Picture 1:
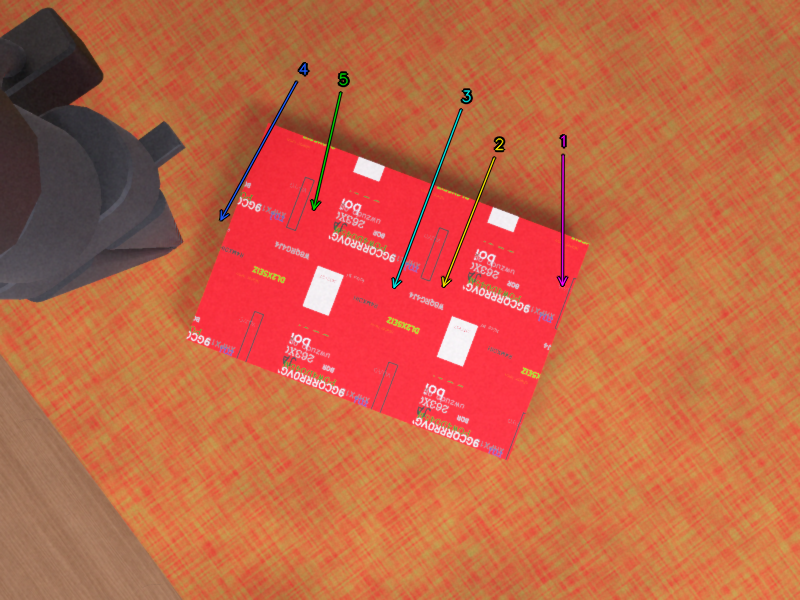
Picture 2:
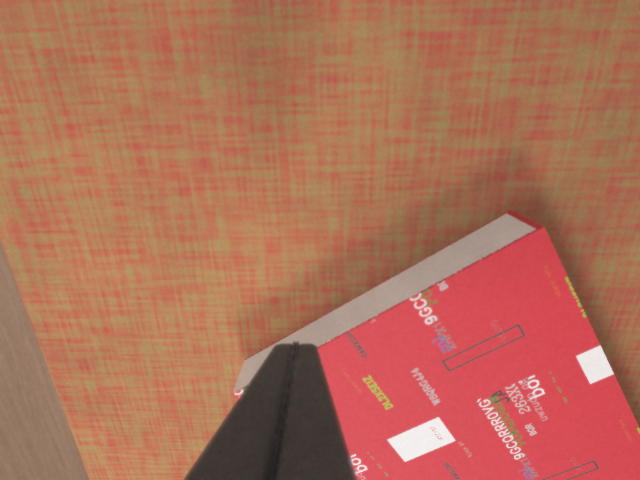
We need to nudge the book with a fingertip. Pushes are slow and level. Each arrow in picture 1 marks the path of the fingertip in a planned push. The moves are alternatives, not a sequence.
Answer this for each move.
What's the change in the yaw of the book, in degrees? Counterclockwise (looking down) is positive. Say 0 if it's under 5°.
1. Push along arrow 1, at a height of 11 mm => -14
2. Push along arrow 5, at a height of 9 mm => 17
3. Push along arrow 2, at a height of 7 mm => -19
